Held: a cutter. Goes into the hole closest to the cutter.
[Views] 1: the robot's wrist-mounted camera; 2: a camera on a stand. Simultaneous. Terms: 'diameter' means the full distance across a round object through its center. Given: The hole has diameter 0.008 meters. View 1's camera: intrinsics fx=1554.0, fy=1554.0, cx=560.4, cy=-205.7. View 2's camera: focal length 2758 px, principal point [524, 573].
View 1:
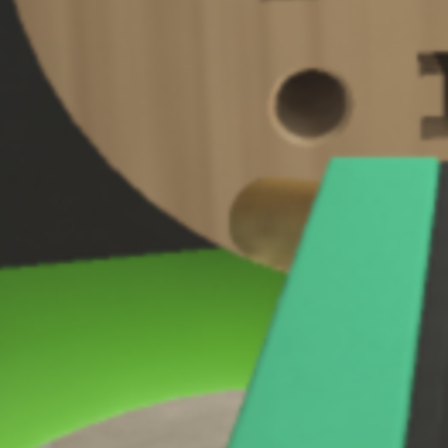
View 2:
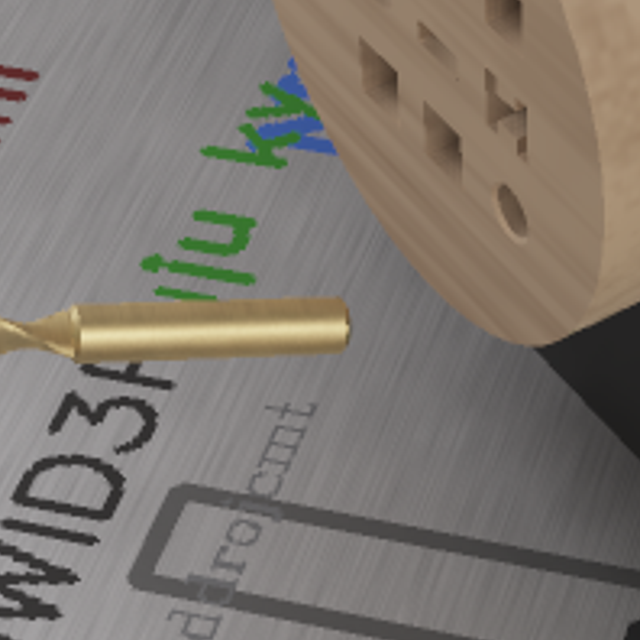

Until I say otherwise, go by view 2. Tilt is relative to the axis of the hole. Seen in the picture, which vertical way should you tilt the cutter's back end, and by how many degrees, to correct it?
Down, 22°
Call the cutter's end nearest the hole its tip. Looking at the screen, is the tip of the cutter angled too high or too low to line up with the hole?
Too low
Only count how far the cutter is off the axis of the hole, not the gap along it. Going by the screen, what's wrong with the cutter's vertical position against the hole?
It's low
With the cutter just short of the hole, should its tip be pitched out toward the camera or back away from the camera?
Back away from the camera
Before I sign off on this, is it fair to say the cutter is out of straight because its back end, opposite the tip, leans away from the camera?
Yes
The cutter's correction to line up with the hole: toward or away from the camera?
Toward
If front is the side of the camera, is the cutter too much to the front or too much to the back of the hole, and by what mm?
Too much to the back, 2.4 mm.
